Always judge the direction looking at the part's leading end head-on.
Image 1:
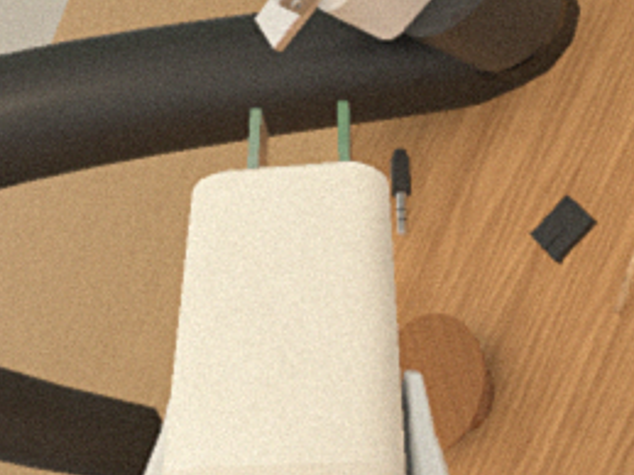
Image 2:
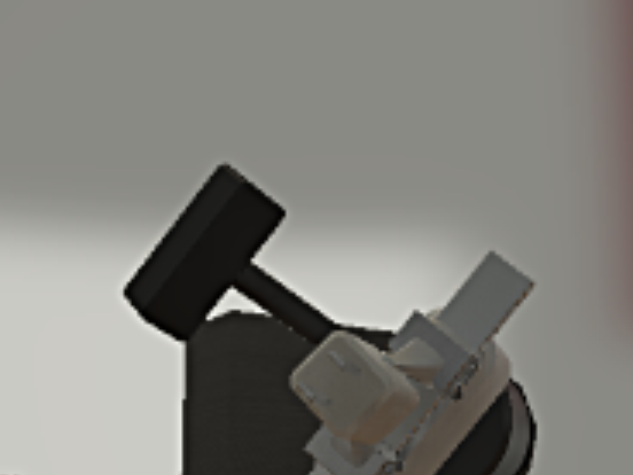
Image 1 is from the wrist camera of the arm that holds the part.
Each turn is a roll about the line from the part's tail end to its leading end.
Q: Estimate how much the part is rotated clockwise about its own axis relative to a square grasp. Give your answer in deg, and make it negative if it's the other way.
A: 7.0
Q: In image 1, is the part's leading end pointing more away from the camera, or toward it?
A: Away
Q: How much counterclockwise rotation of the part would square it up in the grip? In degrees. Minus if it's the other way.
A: 7.0
